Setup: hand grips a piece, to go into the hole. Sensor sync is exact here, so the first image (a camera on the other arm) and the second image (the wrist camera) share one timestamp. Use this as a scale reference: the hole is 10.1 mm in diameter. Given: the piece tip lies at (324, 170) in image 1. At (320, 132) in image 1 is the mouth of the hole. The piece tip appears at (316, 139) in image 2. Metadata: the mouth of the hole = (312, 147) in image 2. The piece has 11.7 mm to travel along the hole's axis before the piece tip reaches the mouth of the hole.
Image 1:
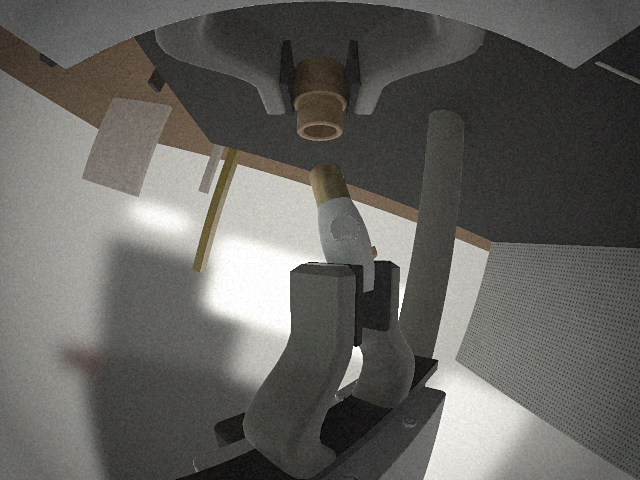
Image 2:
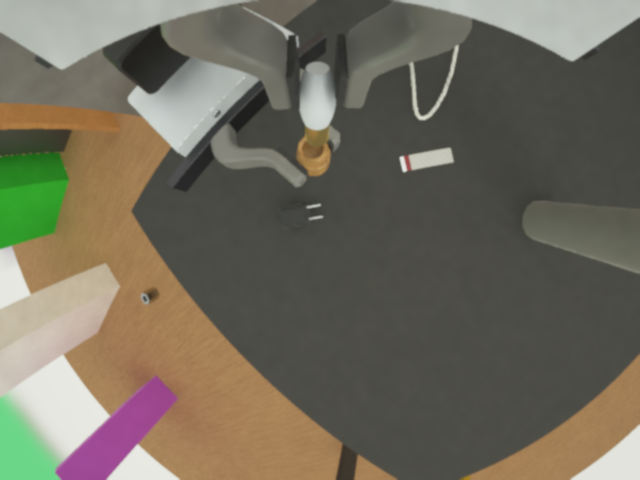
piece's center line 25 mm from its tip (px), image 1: (347, 250)
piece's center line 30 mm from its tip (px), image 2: (317, 84)
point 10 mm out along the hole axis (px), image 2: (312, 140)
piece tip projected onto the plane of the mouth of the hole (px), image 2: (317, 147)
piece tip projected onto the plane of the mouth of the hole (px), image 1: (324, 134)

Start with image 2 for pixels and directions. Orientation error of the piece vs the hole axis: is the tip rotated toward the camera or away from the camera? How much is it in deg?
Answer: toward, 19 degrees

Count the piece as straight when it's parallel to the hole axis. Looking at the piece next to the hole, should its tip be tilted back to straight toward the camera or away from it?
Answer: Its tip should be tilted back away from the camera.

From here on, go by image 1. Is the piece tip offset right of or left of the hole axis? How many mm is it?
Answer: right, 1 mm

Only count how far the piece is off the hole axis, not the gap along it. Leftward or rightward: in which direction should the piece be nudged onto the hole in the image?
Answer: Leftward
